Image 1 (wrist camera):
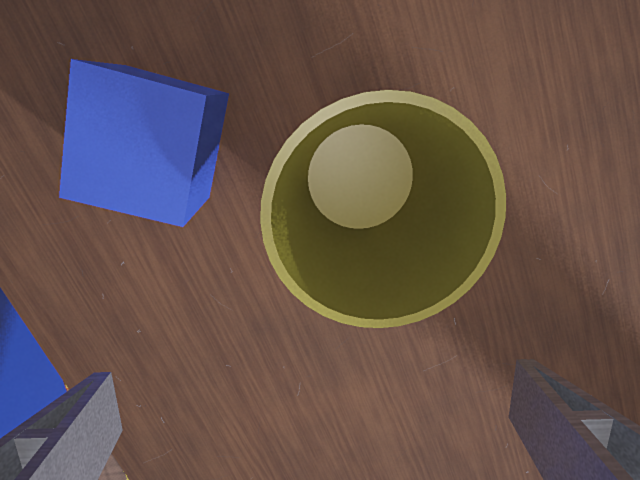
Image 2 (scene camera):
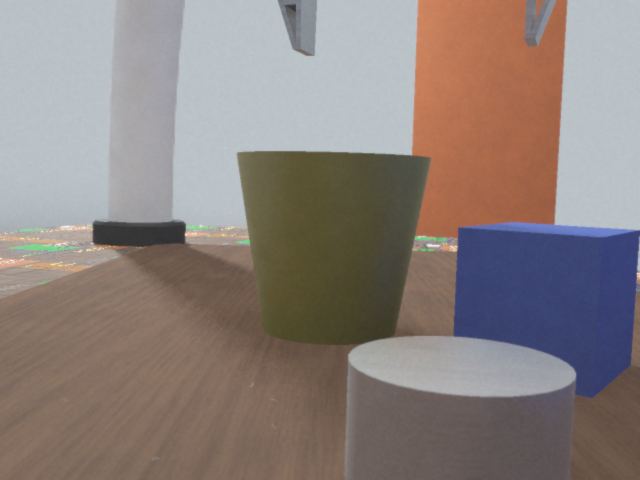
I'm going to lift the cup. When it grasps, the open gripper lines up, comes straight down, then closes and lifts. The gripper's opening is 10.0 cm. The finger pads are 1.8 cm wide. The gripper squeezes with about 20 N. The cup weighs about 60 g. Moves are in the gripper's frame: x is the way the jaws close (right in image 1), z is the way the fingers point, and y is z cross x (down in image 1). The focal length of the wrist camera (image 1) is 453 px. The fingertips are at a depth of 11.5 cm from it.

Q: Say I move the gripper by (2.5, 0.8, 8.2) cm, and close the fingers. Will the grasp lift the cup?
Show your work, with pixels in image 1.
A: Open fingertips: (254, 288) and (486, 282)
Their height above the table: 4.4 cm
Way in: clear.
The fingers overlap it by 3.1 cm from their tips.
They meet a corner or a slope.
That's too steep for friction to hold.
Answer: No.

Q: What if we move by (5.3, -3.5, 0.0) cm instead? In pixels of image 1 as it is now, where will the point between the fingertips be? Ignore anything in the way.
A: (543, 262)

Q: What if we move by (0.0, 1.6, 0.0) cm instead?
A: (317, 445)

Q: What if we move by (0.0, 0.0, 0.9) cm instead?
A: (315, 372)

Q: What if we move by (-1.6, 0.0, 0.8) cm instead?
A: (256, 377)

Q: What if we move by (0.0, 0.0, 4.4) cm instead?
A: (314, 312)

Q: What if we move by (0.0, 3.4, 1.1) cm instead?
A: (318, 466)
